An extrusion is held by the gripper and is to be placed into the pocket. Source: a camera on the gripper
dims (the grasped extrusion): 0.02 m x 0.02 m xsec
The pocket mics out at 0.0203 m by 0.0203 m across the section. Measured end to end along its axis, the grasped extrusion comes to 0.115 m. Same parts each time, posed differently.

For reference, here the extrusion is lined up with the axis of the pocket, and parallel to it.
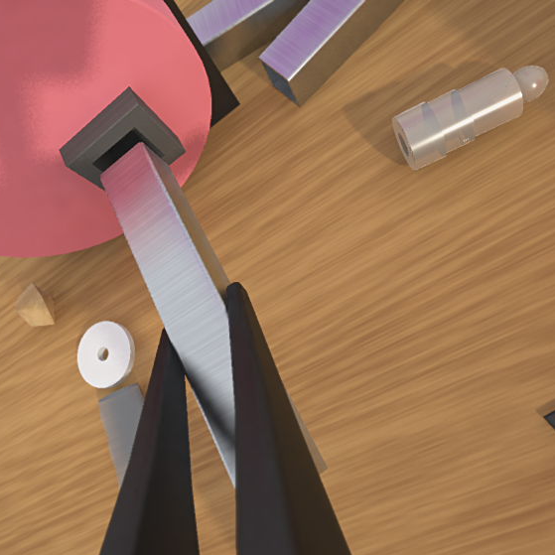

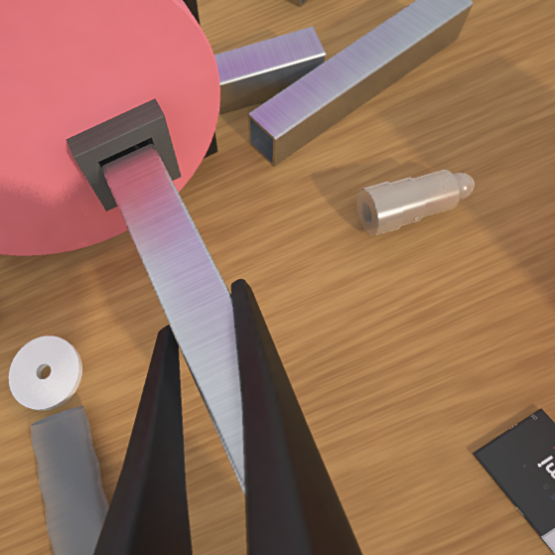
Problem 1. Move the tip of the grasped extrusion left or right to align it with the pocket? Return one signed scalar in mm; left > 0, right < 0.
-0.1
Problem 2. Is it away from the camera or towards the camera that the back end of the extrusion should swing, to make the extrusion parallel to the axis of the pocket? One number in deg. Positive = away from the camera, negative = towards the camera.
0
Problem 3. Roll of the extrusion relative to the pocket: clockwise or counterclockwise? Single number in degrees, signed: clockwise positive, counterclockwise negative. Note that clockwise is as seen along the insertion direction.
0
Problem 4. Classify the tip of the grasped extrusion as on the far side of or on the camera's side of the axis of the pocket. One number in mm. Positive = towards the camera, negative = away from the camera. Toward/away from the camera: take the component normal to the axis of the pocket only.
-0.1
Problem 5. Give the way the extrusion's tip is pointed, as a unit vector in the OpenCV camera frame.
[-0.39, -0.84, 0.38]

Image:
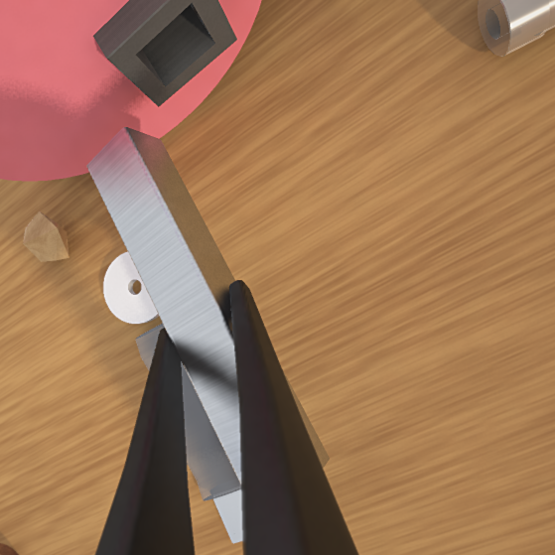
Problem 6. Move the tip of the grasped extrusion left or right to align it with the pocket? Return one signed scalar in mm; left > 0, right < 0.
-31.1
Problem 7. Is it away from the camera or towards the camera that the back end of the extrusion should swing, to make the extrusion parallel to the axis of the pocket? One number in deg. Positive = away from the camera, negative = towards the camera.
0
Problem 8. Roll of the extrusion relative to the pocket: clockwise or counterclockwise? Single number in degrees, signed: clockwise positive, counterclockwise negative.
-12
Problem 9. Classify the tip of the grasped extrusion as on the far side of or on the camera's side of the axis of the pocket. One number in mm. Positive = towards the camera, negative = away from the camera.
-12.9
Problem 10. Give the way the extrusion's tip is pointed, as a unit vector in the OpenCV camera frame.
[-0.44, -0.88, 0.18]

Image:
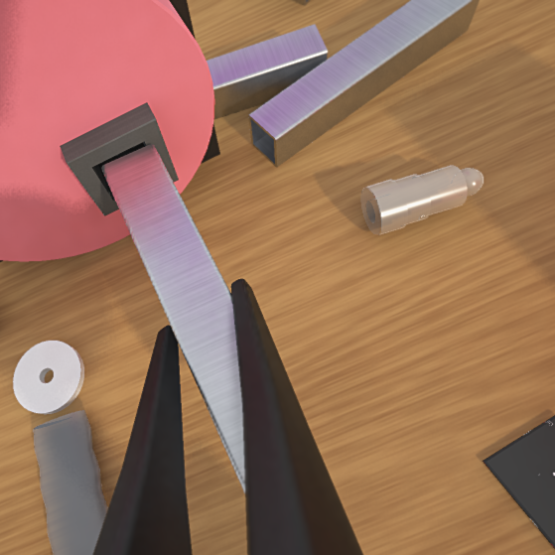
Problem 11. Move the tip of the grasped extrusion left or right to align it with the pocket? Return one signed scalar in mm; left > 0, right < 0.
+2.1
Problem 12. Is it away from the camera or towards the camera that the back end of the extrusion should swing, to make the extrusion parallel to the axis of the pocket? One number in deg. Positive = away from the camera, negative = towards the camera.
-2
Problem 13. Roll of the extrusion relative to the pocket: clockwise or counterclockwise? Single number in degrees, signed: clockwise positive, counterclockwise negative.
+4
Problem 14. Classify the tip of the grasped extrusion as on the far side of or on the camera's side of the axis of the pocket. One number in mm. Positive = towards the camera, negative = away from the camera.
+0.6
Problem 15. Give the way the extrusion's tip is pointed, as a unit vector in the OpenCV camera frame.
[-0.39, -0.83, 0.38]
